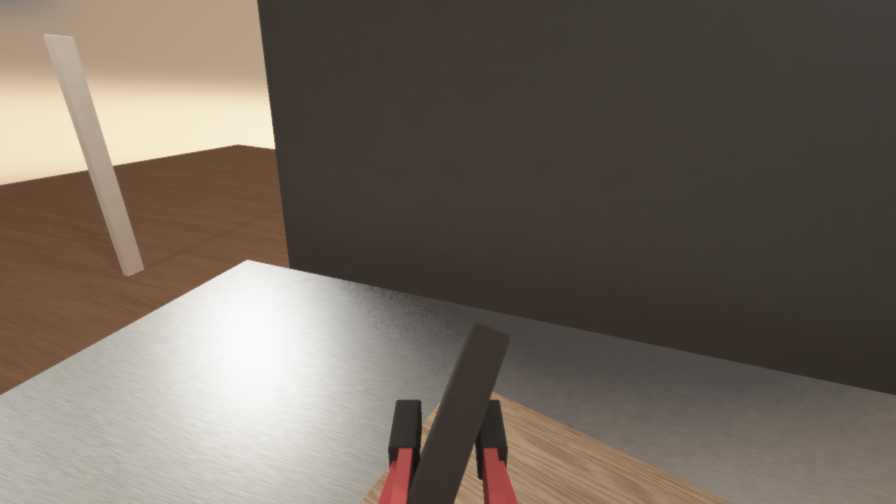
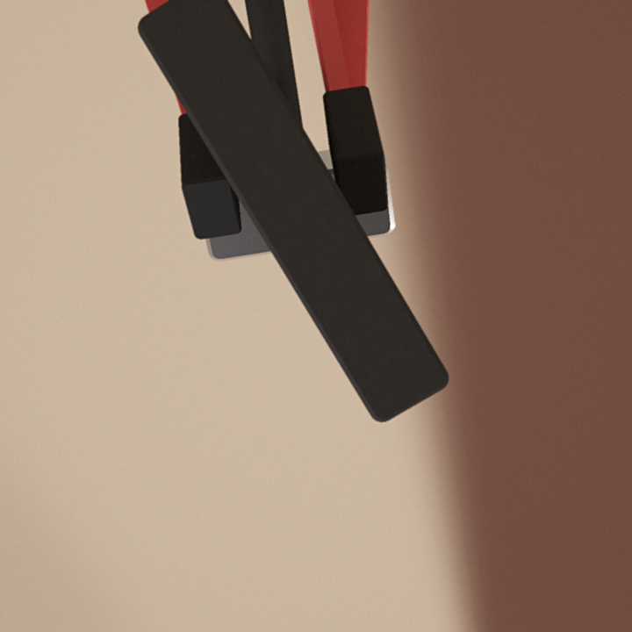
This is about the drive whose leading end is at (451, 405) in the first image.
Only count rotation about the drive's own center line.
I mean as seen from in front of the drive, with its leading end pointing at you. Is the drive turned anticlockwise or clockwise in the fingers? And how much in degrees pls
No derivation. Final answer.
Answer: anticlockwise, 22°
